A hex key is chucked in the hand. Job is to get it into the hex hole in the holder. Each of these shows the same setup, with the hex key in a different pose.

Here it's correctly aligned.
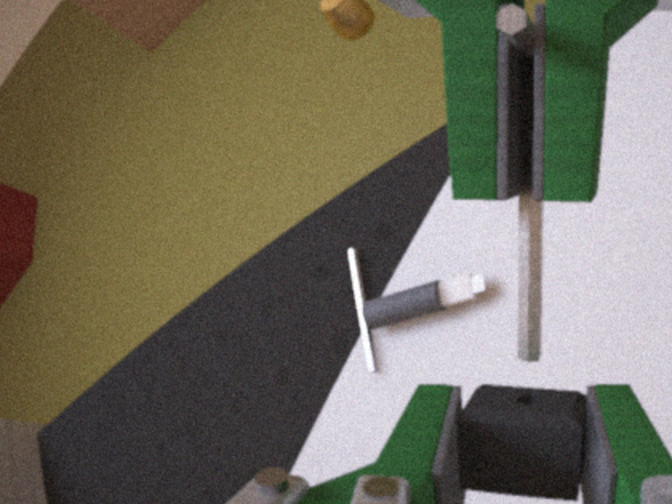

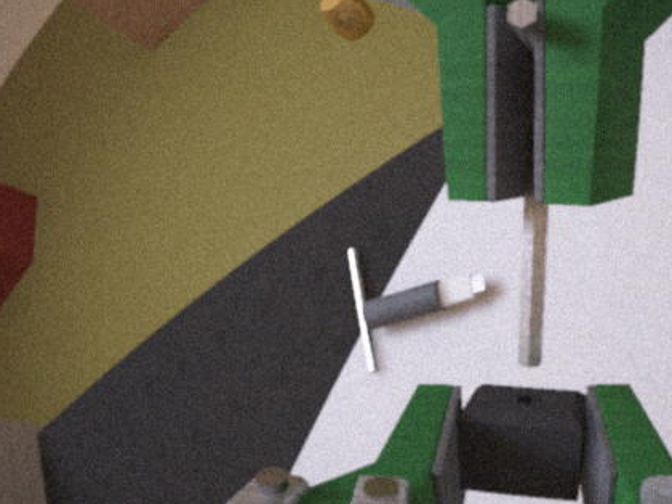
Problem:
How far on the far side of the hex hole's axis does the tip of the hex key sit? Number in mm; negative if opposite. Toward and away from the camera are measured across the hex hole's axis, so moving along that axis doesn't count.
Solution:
-2.6
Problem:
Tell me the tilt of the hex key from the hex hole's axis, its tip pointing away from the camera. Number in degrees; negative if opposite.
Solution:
-2.3
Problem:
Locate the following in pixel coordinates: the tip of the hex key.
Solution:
(530, 363)

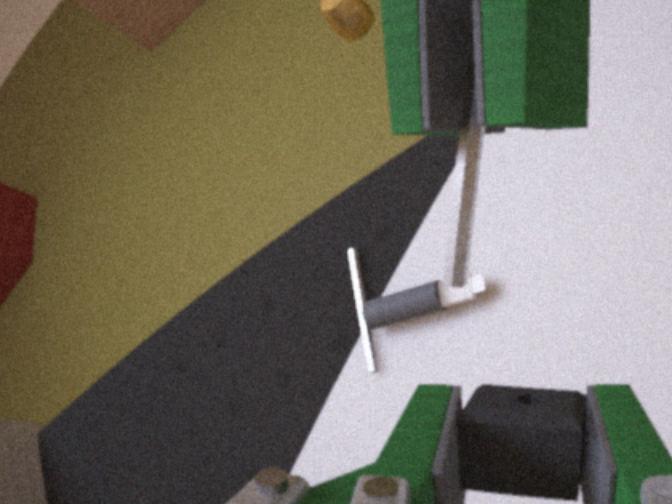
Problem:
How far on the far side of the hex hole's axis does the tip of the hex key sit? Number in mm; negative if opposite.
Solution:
+7.8
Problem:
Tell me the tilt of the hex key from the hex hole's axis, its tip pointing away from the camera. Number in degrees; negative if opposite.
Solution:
+0.7
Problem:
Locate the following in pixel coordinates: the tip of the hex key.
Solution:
(455, 285)

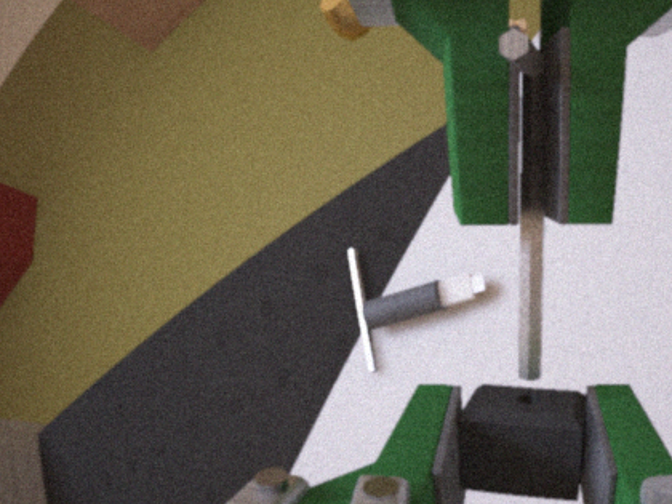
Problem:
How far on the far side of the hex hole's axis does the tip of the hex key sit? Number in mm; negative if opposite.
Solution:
0.0
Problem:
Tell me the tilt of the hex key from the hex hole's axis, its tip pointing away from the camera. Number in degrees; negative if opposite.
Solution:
-0.2
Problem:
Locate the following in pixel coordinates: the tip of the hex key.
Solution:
(530, 377)

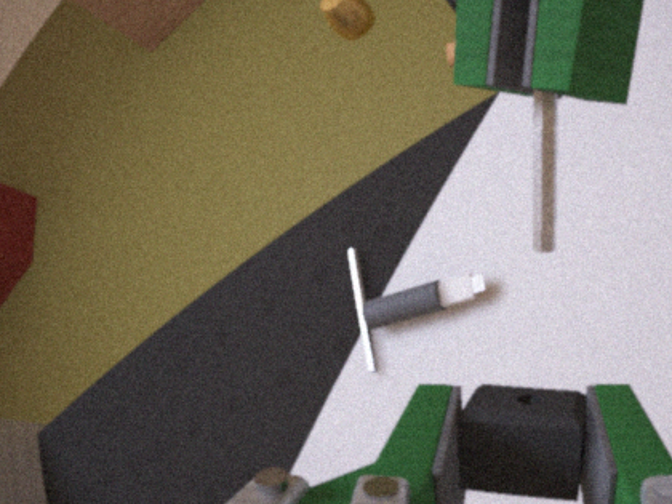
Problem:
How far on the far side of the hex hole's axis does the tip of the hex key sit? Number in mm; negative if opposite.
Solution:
+7.8
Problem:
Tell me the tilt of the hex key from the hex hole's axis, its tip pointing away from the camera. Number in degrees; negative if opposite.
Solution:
+2.7
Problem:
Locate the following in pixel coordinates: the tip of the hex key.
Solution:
(544, 251)

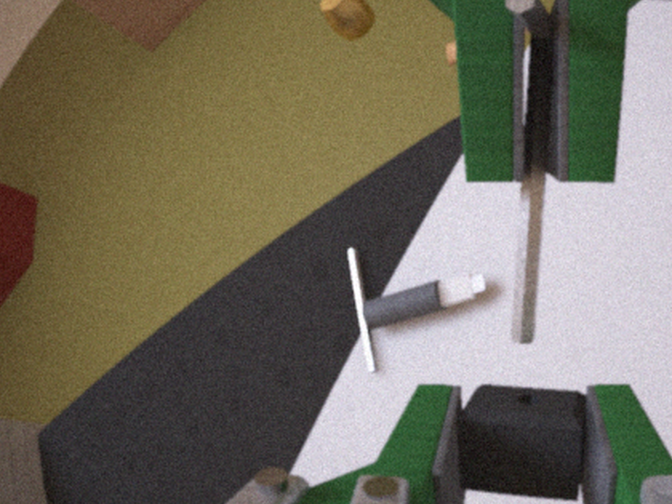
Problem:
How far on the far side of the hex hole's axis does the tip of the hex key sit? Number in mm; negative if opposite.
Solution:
+0.6
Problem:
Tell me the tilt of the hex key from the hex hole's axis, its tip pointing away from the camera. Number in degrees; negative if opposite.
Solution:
+0.4
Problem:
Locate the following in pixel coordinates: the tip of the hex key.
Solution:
(522, 340)

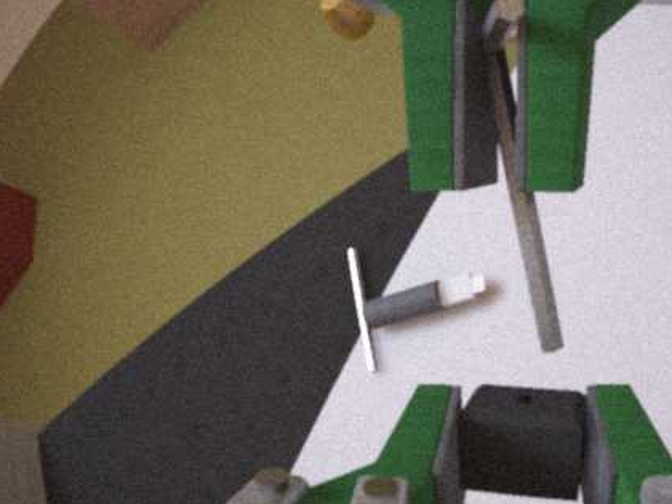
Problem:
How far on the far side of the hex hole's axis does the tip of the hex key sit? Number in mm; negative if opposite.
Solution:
-0.3
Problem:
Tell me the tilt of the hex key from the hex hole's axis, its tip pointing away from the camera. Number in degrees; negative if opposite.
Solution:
-1.8
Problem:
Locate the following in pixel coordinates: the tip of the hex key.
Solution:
(552, 349)
